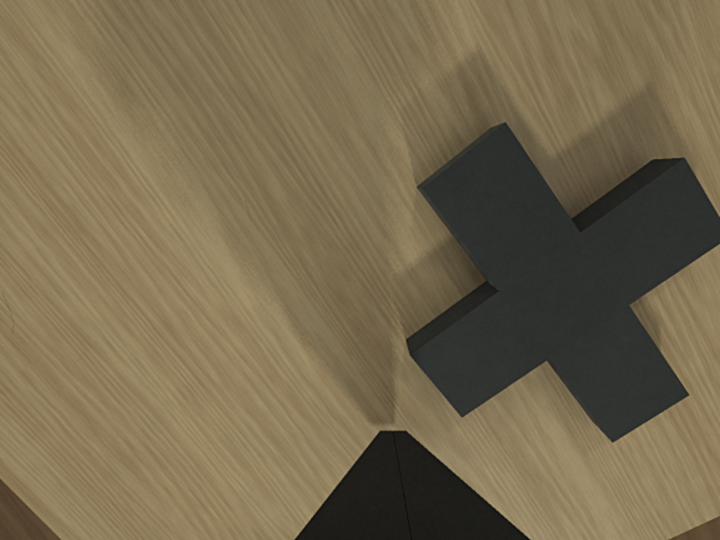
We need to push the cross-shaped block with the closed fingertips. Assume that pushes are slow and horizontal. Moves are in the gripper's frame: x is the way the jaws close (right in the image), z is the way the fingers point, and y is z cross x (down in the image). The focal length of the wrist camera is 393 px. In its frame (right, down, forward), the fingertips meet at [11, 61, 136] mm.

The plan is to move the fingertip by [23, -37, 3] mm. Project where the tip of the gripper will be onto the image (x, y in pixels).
[463, 345]

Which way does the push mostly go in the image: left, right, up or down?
up

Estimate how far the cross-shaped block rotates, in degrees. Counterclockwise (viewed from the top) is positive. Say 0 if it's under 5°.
-9

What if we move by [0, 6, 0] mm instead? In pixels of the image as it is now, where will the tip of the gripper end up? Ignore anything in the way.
[392, 458]

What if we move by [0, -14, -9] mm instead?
[395, 428]
